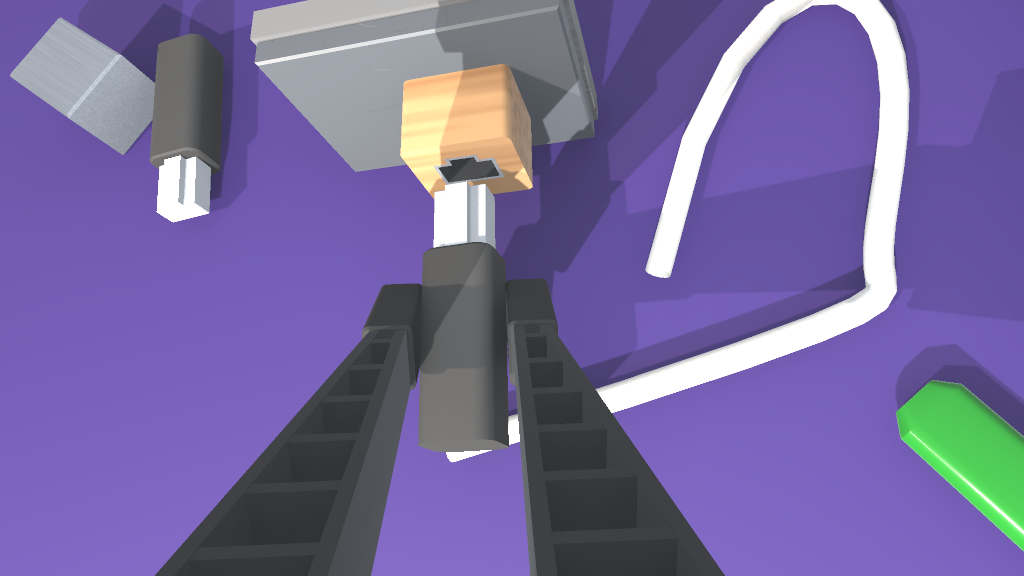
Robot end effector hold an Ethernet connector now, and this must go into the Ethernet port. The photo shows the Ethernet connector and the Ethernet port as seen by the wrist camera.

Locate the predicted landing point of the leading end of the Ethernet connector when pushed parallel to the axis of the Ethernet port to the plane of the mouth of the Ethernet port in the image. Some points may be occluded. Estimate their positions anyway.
(465, 171)
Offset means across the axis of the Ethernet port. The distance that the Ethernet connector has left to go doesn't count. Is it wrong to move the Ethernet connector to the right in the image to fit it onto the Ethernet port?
No
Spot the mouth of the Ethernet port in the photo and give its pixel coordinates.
(469, 171)
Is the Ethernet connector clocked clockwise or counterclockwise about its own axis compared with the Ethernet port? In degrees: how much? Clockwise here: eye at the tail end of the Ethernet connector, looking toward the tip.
Counterclockwise, 2 deg
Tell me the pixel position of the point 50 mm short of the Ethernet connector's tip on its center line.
(464, 421)
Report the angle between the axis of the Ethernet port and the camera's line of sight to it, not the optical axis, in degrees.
61 deg
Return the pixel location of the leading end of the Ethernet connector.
(464, 193)
